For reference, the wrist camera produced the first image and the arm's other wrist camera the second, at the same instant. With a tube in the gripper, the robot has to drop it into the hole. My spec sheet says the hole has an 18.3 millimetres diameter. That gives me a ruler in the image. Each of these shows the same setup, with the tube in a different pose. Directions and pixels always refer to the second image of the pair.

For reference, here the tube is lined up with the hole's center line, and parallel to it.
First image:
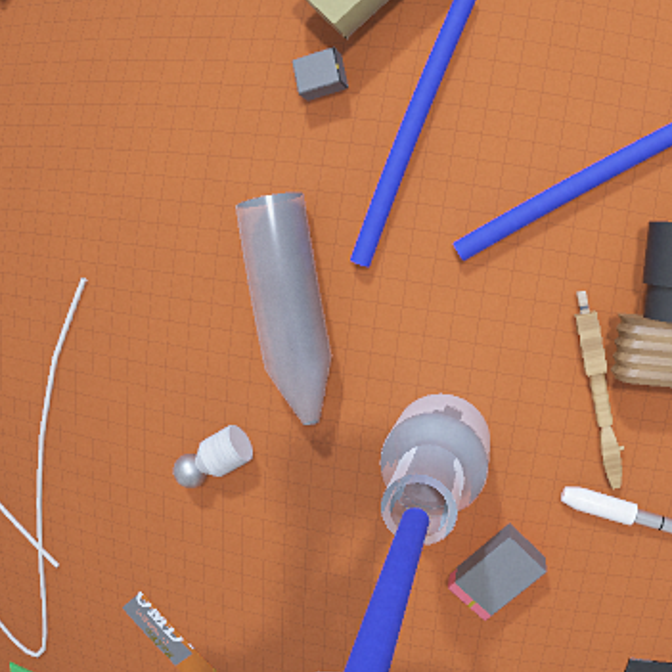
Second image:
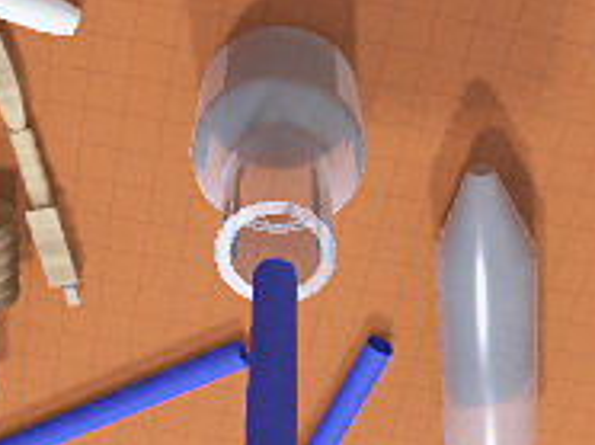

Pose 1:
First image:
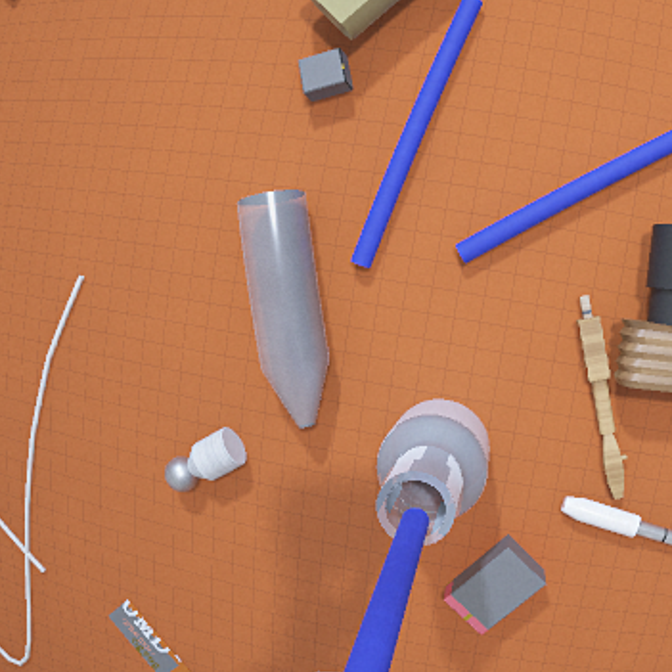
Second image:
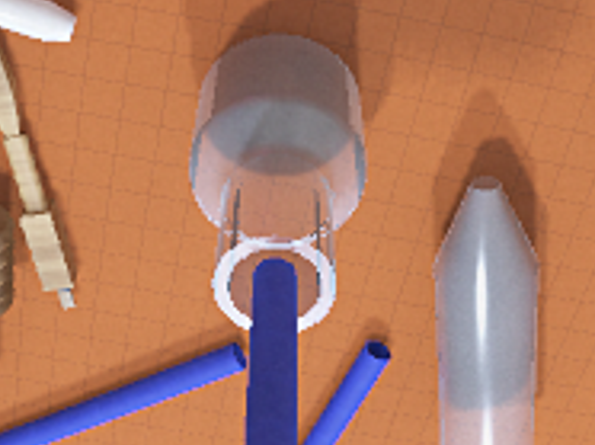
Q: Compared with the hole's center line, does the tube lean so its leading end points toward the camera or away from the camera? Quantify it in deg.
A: Away, 3°

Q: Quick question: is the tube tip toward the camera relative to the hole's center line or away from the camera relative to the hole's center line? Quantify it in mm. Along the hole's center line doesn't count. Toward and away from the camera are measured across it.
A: Toward, 3.3 mm
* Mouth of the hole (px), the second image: (274, 287)

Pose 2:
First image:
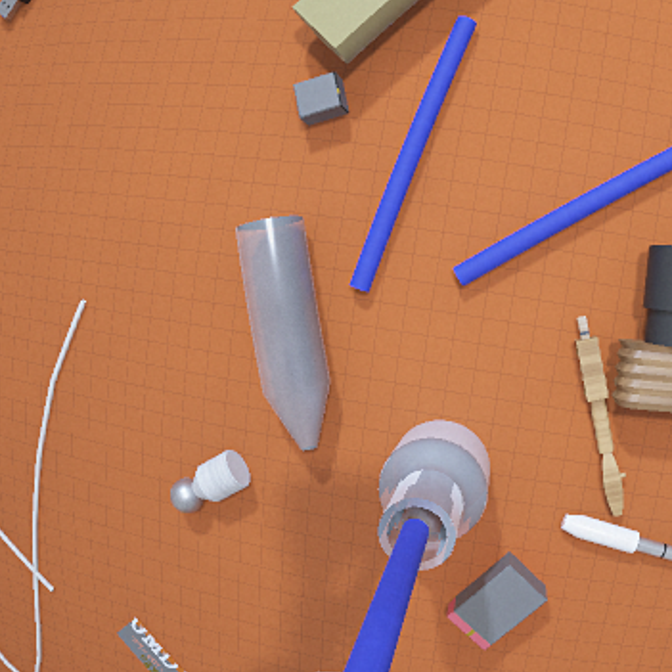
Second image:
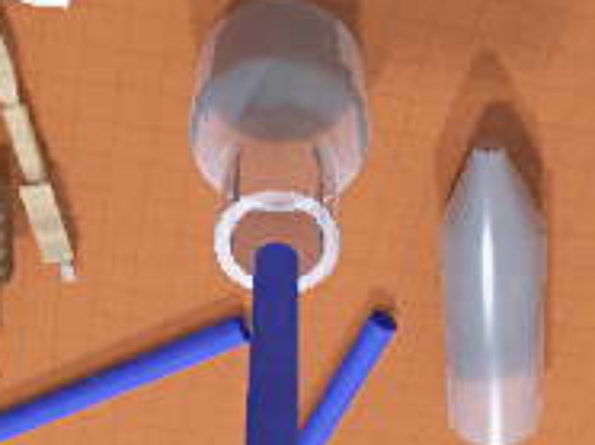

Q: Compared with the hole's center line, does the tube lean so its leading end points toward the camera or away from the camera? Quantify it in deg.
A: Away, 1°

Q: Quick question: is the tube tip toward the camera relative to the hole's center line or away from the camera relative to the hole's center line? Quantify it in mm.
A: Away, 2.1 mm
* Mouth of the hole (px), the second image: (277, 244)

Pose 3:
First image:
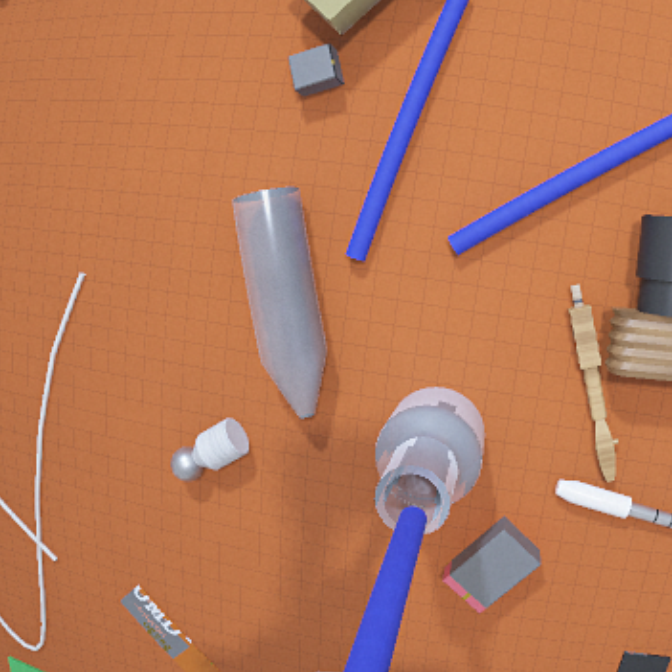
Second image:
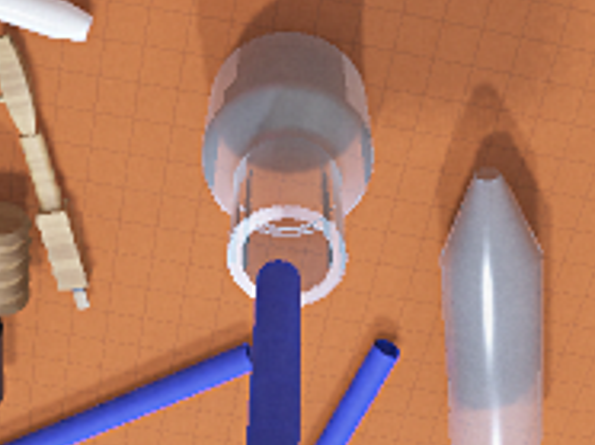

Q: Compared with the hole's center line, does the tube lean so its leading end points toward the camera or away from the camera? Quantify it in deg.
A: 0°

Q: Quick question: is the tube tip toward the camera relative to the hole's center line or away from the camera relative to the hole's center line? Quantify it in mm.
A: Toward, 1.6 mm
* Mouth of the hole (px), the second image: (286, 257)

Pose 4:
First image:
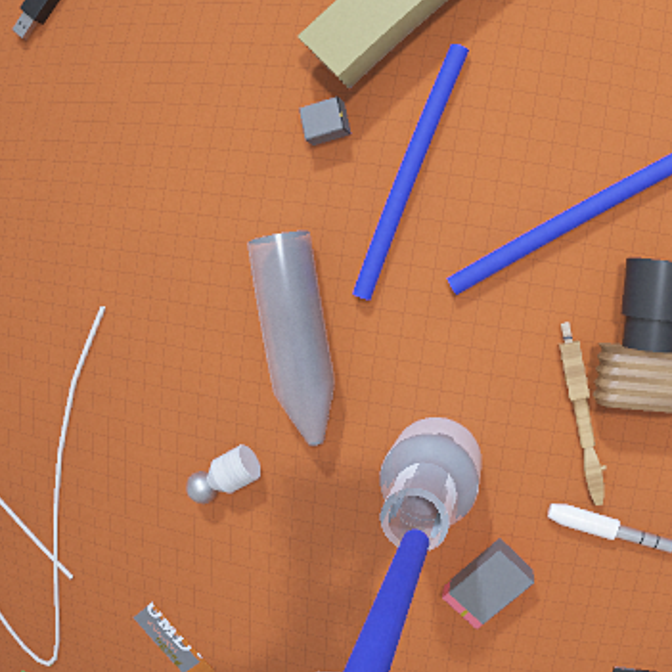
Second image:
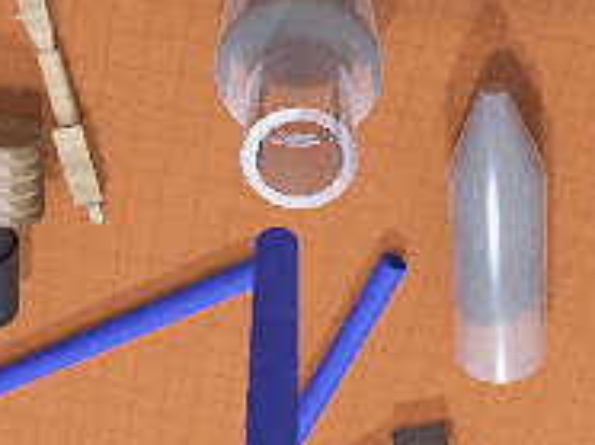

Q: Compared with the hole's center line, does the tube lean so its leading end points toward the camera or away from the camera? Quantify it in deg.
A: Toward, 3°

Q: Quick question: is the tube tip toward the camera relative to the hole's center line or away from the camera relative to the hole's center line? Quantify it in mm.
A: Away, 3.2 mm
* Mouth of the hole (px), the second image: (299, 159)
